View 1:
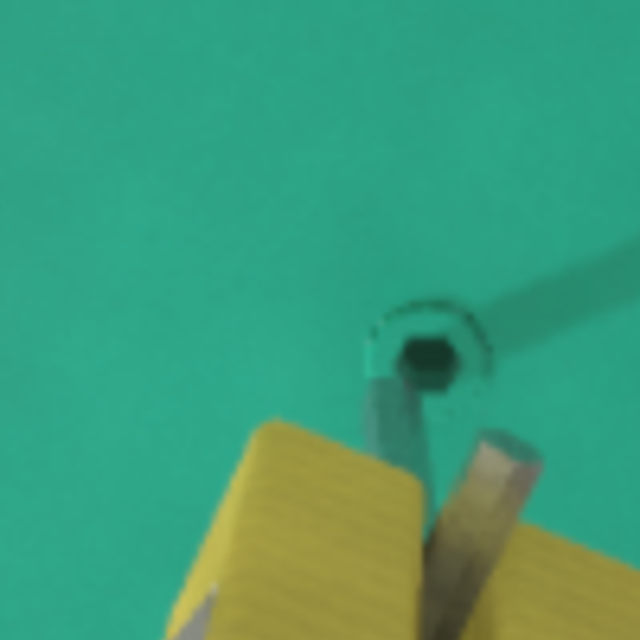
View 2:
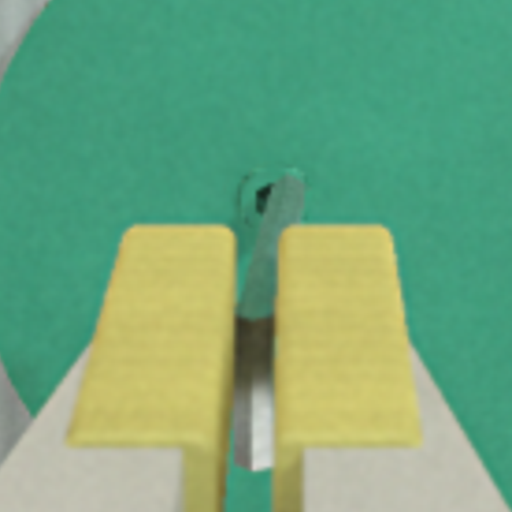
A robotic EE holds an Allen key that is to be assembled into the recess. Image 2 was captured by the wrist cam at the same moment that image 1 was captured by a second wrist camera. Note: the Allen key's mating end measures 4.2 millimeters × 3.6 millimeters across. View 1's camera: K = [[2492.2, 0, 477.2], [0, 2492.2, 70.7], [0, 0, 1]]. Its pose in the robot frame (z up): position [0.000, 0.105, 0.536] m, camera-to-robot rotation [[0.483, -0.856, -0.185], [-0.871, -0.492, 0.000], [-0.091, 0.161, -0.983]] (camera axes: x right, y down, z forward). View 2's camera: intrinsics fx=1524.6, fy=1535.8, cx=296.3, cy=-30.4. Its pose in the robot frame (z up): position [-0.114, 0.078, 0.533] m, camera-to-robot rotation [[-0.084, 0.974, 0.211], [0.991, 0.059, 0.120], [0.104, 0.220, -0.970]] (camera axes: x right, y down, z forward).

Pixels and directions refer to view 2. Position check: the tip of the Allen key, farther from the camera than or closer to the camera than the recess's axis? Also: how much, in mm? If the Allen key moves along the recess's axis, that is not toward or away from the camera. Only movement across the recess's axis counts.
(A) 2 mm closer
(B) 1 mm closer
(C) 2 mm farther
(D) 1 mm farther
A

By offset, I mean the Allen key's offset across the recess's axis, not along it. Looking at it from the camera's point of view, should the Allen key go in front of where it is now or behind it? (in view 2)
behind

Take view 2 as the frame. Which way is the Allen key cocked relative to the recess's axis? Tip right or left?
right

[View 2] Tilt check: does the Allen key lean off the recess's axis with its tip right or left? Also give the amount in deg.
right, 5°

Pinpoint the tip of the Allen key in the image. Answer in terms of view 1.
(390, 399)

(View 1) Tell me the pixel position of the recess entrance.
(427, 364)

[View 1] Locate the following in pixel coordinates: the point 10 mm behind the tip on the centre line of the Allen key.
(397, 456)

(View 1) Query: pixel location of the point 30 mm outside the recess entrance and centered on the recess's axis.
(417, 533)

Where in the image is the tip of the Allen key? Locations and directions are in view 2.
(289, 191)

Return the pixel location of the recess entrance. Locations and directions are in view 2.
(274, 201)

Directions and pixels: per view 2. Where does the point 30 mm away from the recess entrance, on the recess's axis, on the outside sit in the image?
(270, 315)

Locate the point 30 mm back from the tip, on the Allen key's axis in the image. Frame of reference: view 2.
(260, 303)

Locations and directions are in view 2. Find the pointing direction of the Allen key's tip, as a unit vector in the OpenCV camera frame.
[0.08, -0.21, 0.97]

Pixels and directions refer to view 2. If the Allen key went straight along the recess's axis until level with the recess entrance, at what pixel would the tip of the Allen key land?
(289, 181)

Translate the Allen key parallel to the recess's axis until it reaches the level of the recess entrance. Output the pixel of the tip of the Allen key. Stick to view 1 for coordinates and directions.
(392, 384)
